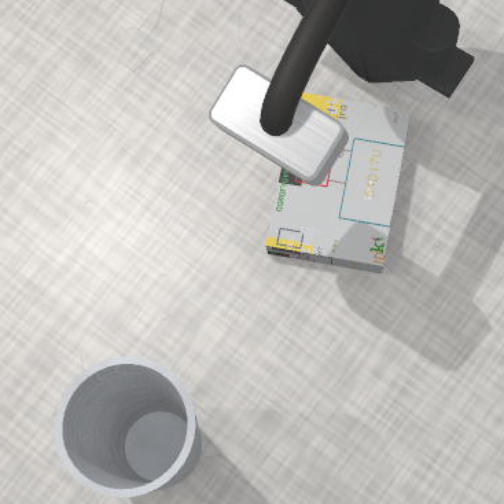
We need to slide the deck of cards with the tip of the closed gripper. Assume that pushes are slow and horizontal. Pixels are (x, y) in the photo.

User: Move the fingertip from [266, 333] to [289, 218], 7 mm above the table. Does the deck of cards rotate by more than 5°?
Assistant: Yes.

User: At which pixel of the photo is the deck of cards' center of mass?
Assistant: [339, 182]
